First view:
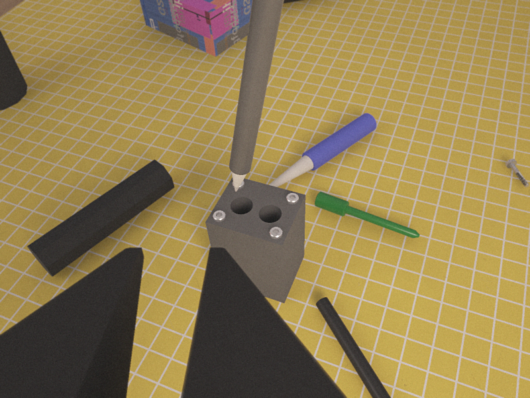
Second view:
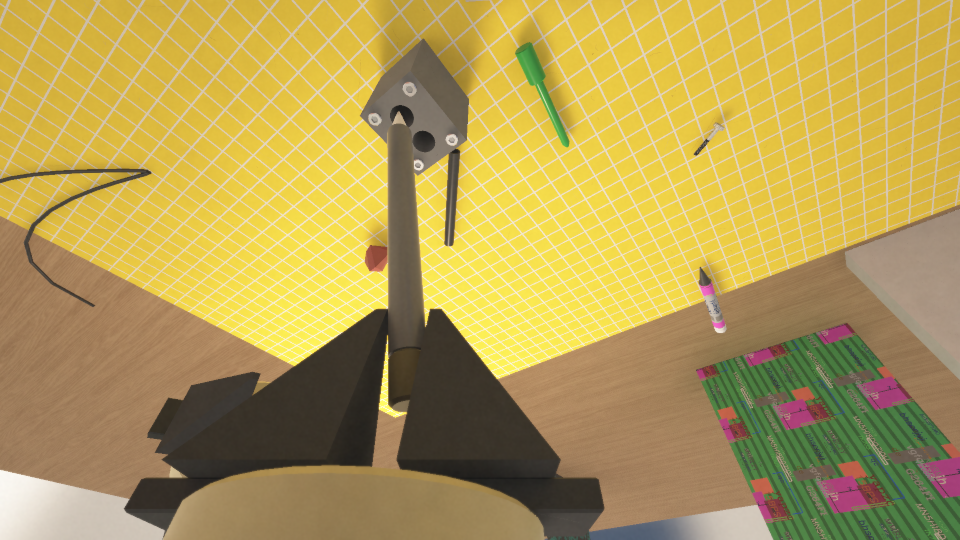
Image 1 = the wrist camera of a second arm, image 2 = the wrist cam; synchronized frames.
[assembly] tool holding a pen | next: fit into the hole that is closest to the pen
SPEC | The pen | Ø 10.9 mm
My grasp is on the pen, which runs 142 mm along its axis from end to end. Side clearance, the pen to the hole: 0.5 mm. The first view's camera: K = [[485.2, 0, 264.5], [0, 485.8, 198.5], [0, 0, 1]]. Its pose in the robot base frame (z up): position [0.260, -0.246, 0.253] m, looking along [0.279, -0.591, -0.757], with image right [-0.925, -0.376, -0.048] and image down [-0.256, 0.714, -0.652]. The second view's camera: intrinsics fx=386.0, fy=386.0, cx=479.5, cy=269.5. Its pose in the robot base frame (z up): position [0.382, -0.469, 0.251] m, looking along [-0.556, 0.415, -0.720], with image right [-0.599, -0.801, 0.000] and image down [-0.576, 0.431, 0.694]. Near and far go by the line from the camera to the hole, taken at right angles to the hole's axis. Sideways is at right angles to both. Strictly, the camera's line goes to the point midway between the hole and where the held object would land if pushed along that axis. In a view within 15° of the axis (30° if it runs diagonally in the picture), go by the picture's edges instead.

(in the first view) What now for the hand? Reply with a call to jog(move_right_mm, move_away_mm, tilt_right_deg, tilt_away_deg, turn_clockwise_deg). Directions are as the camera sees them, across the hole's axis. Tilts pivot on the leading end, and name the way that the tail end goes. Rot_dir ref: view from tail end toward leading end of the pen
jog(1.9, -4.8, -11, 4, 0)
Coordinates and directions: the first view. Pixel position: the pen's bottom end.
[236, 190]
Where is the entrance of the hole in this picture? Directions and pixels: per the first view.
[241, 205]
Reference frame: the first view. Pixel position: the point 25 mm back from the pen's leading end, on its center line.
[241, 158]
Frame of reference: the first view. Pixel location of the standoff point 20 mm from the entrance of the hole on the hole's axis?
[238, 179]
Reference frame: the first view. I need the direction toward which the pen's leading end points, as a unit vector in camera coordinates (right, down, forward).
[-0.15, 0.61, 0.78]
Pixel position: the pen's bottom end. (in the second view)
[398, 112]
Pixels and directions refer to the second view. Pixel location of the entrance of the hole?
[402, 117]
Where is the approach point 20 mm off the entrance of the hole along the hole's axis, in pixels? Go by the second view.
[395, 134]
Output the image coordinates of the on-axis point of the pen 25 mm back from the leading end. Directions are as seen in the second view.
[399, 142]
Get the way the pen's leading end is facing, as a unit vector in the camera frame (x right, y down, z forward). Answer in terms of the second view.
[-0.15, -0.78, 0.61]
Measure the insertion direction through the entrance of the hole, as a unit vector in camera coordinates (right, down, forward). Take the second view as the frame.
[0.00, -0.69, 0.72]
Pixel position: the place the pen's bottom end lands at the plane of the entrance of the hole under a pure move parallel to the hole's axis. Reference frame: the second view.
[400, 106]
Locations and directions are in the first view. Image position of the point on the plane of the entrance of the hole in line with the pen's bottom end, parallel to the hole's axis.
[237, 199]
